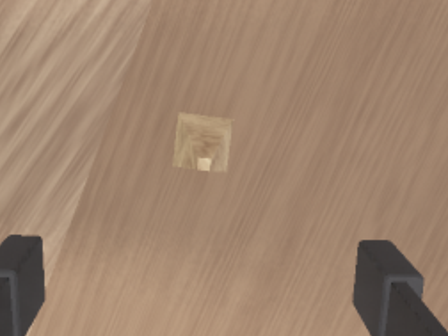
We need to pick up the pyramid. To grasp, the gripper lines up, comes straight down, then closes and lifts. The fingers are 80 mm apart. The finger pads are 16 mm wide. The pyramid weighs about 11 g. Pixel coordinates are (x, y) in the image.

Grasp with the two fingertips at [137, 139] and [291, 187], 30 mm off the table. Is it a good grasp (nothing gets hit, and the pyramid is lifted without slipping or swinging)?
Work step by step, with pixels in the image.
Way in: clear.
The fingers overlap it by 18 mm from their tips.
Width at the pads: 15 mm
Once gripped, the pads press on it about 15° from head-on.
Weight: about 11 g
Center of mass: [203, 148], 1 mm horizontally from the middle of where it's gripped
The pads can hold that.
Answer: Yes.
